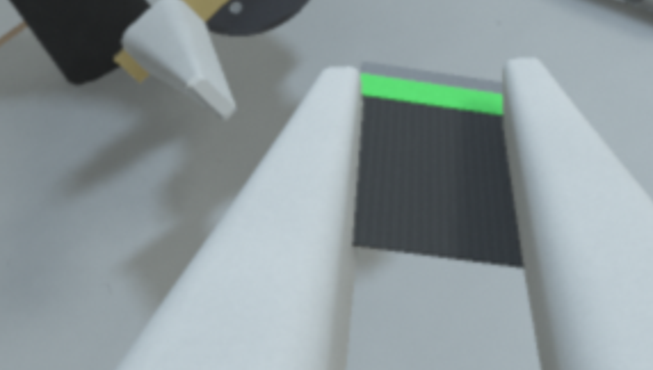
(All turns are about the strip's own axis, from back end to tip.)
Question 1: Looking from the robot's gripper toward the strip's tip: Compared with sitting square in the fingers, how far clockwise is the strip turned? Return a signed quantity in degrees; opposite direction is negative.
12.1
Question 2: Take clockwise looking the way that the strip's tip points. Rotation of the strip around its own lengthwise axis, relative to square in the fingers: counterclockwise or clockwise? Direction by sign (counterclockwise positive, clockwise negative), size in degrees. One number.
-12.1
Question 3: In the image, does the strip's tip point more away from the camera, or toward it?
away
